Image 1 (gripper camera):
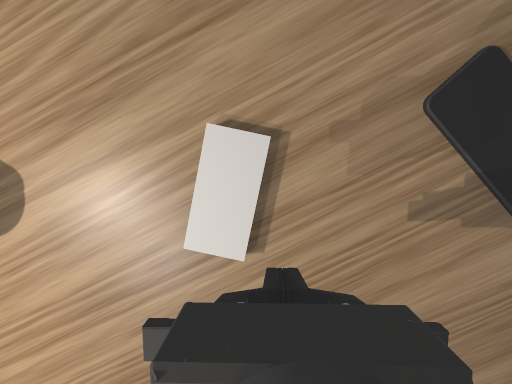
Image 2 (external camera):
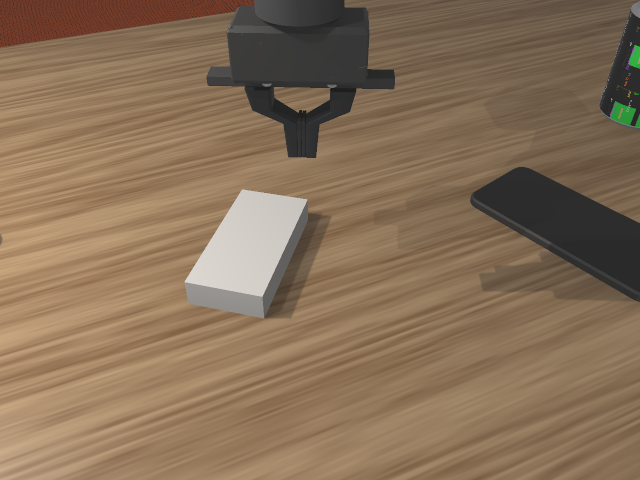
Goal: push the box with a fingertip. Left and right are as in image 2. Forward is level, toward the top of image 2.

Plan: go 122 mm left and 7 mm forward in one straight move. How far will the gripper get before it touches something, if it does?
All the way
